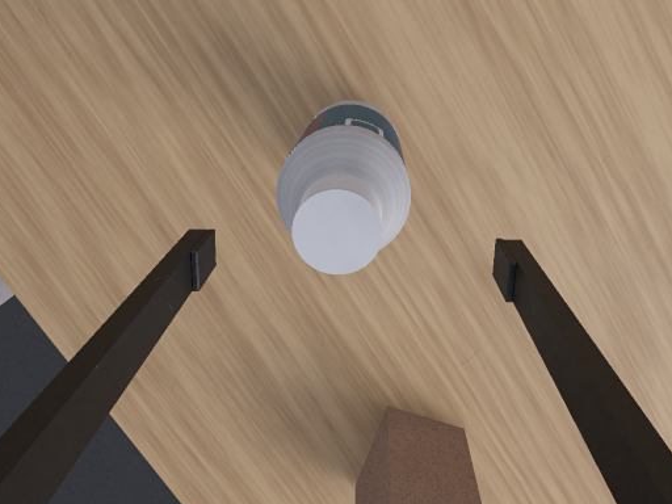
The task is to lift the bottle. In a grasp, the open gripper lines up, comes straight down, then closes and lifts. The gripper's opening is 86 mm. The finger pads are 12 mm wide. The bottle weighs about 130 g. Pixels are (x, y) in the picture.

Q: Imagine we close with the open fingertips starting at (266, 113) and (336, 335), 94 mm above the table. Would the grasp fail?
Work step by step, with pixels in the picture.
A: Way in: clear.
The fingers overlap it by 21 mm from their tips.
They meet a corner or a slope.
That's too steep for friction to hold.
Answer: Yes.
